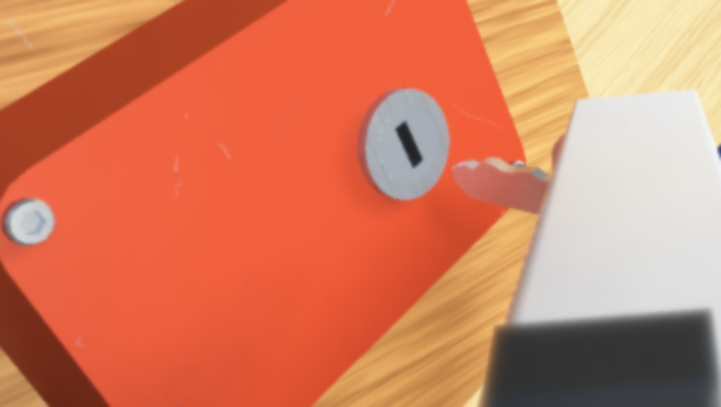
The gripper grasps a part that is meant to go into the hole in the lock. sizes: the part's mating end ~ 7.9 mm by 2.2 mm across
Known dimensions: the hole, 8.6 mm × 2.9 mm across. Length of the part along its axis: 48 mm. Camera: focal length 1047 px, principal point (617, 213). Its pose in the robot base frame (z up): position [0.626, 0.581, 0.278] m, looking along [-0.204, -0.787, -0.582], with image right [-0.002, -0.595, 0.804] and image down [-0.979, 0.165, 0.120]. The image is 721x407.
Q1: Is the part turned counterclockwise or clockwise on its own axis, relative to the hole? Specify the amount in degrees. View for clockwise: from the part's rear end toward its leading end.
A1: 10 degrees clockwise

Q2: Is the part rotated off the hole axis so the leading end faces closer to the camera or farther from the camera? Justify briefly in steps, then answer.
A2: If it were straight, the part would be seen about 45° from end-on
It's seen about 50° from end-on
Its rear end leans 50 - 45 = 5° farther from the camera, so its leading end points closer to the camera
Final answer: Closer

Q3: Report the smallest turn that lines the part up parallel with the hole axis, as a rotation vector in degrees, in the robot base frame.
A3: [-3, 5, 0]

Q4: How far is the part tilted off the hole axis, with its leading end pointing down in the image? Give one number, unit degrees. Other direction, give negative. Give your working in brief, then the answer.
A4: Leading end at (457, 171)
10 mm back along its center line: (502, 182)
If it were straight, that would be at (500, 177)
The difference has a component of 4.4 px down in the image
At about 6.01 px/mm, that's 4.4 / 6.01 = 0.7 mm
Its rear end leans asin(0.7 / 10) = 4° that way, so its leading end points up in the image
Final answer: -4

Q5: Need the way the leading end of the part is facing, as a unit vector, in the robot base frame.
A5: [0.09, 0.05, -0.99]

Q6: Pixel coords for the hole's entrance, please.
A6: (409, 144)

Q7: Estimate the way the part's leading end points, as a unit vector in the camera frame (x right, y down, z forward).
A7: [-0.83, -0.20, 0.52]

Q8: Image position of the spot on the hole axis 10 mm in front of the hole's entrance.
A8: (448, 149)
